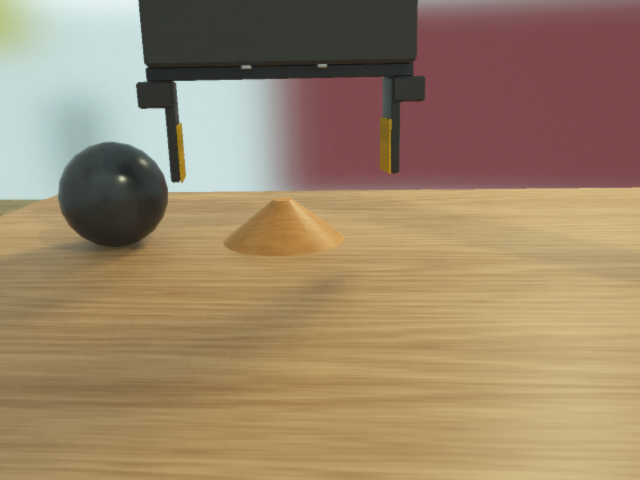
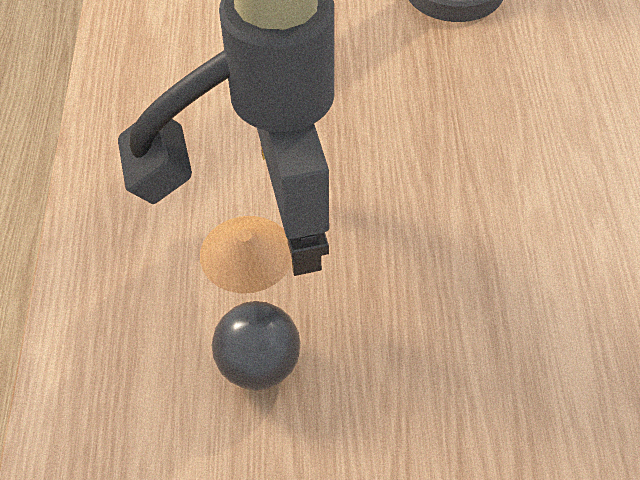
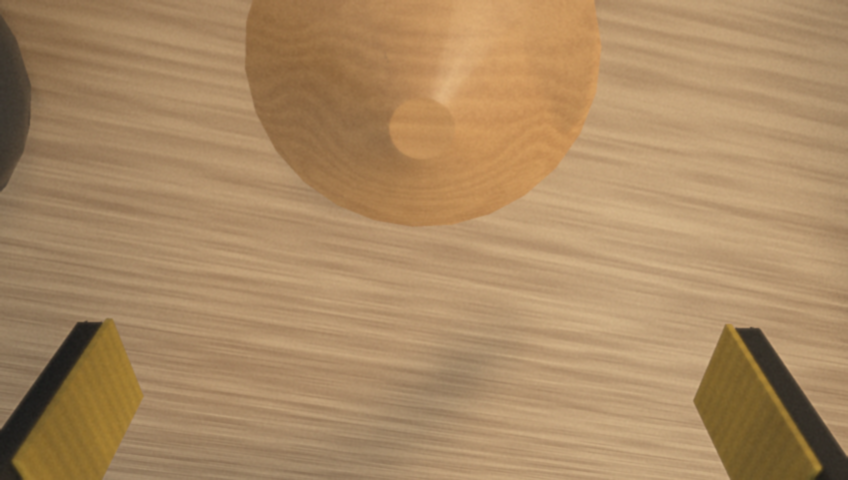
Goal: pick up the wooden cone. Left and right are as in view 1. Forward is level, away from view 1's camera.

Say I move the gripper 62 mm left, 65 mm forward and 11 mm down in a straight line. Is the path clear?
No.
